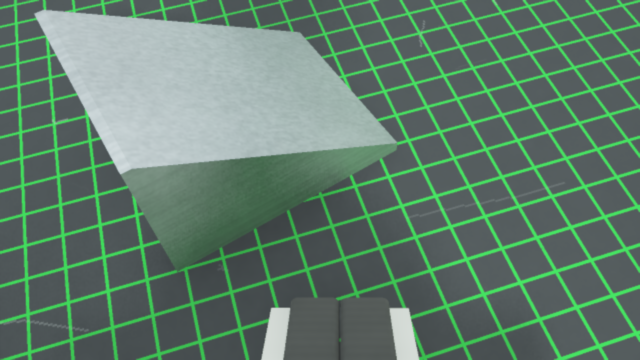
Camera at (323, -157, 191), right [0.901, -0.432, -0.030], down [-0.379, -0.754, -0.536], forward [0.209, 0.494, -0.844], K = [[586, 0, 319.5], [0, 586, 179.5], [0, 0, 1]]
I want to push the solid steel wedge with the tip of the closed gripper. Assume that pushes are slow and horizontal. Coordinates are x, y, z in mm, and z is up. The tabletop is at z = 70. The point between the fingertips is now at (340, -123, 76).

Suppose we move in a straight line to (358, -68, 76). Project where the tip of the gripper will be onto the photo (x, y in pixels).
(306, 104)

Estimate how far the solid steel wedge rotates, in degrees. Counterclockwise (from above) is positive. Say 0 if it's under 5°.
40

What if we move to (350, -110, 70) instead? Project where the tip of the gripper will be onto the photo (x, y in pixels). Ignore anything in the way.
(357, 263)

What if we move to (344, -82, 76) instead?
(277, 166)
